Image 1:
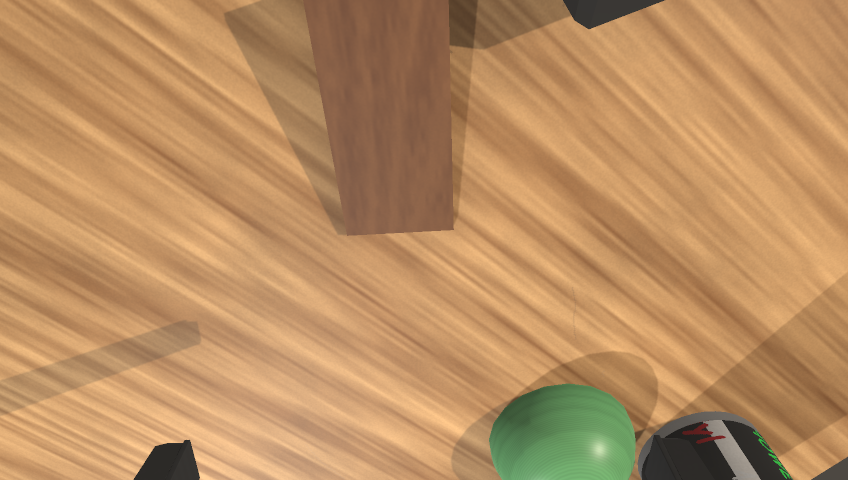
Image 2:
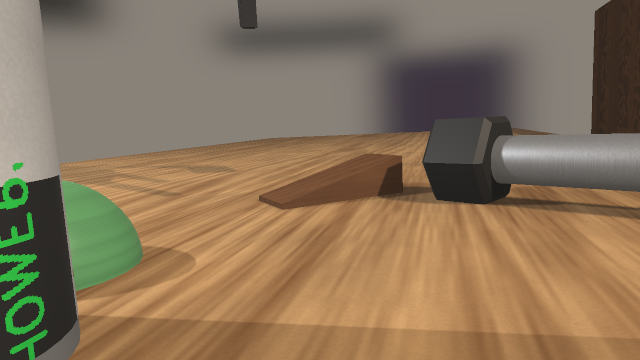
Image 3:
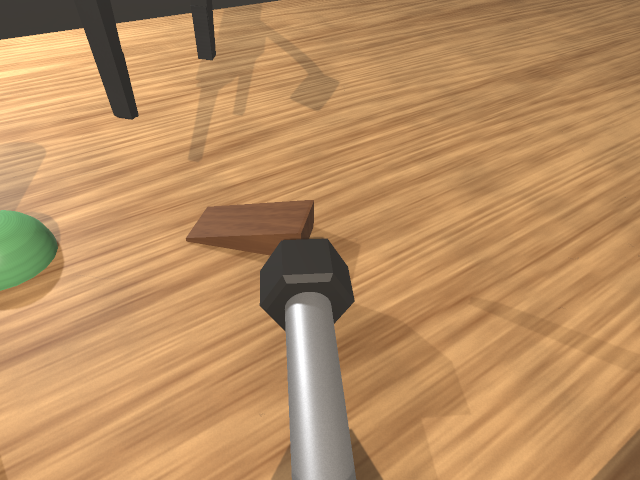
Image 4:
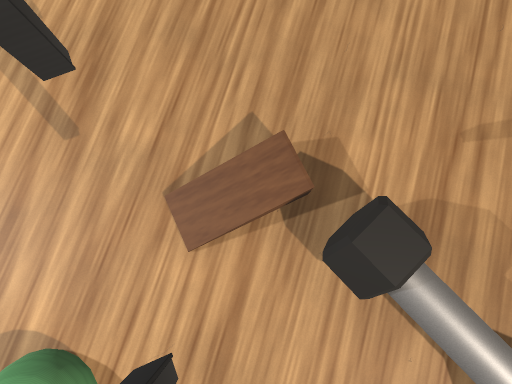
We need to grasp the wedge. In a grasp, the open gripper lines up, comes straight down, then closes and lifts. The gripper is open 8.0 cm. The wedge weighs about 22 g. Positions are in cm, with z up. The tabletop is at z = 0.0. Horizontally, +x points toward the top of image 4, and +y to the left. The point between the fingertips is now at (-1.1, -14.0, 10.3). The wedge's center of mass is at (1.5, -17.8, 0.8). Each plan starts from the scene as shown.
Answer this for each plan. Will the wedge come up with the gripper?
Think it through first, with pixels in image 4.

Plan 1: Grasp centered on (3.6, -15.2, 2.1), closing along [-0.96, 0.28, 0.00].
Open fingertips: (181, 212) and (226, 81)
Their height above the table: 2.1 cm
Way in: clear.
Between the pads: nothing. They close 1.1 cm short of it.
Answer: No

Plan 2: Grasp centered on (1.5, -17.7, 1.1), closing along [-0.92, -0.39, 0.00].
Open fingertips: (225, 125) and (278, 249)
Their height above the table: 1.1 cm
Way in: clear.
The fingers overlap it by 0.6 cm from their tips.
Width at the pads: 3.6 cm
Once gripped, the pads press on it head-on.
Weight: about 22 g
Center of mass: (251, 186), 0.0 cm horizontally from the middle of where it's gripped
The pads can hold that.
Answer: Yes

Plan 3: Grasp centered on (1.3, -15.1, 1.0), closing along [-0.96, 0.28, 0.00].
Open fingertips: (183, 255) and (226, 126)
Their height above the table: 1.0 cm
Way in: clear.
The fingers overlap it by 0.2 cm from their tips.
They meet a corner or a slope.
That's too steep for friction to hold.
Answer: No

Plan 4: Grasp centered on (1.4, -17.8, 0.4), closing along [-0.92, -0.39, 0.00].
Open fingertips: (227, 131) and (279, 251)
Their height above the table: 0.4 cm
Way in: clear.
The fingers overlap it by 1.2 cm from their tips.
Width at the pads: 3.6 cm
Once gripped, the pads press on it head-on.
Weight: about 22 g
Center of mass: (251, 186), 0.0 cm horizontally from the middle of where it's gripped
The pads can hold that.
Answer: Yes

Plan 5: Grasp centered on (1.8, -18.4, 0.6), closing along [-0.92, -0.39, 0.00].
Open fingertips: (236, 124) and (289, 244)
Their height above the table: 0.6 cm
Way in: clear.
The fingers overlap it by 1.2 cm from their tips.
Width at the pads: 3.6 cm
Once gripped, the pads press on it head-on.
Weight: about 22 g
Center of mass: (251, 186), 0.7 cm horizontally from the middle of where it's gripped
The pads can hold that.
Answer: Yes

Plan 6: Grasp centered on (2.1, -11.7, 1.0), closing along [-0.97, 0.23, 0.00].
Open fingertips: (126, 243) and (168, 113)
Their height above the table: 1.0 cm
Way in: clear.
Between the pads: nothing. They close 2.8 cm to the side of it.
Answer: No
